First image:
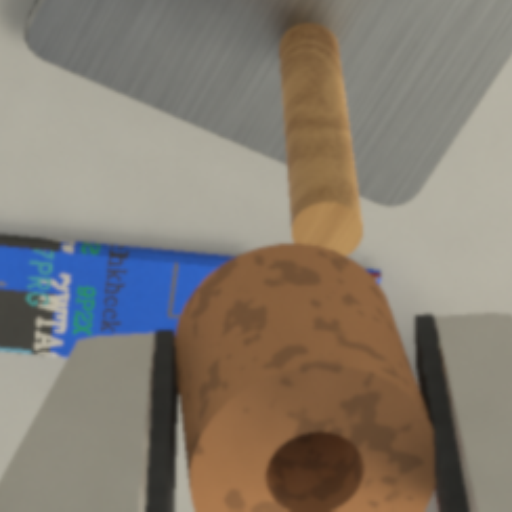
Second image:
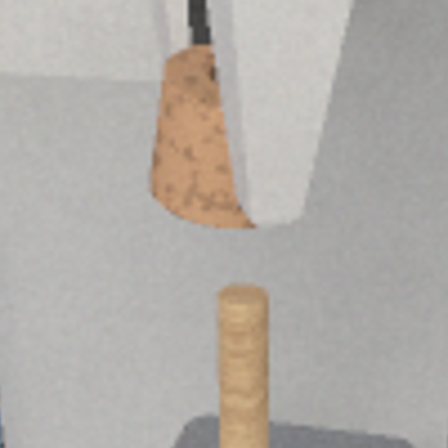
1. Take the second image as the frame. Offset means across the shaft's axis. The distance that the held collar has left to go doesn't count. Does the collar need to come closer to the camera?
Yes.
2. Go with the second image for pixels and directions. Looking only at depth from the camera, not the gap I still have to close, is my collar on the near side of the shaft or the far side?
It's on the far side.
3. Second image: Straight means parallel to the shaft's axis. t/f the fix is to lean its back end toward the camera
false
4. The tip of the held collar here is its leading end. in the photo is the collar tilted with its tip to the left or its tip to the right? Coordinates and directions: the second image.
left
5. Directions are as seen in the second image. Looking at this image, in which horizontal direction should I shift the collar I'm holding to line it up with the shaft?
To the right.
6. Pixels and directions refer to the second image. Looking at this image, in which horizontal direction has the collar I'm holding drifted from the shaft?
To the left.
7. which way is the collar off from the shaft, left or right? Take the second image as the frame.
left
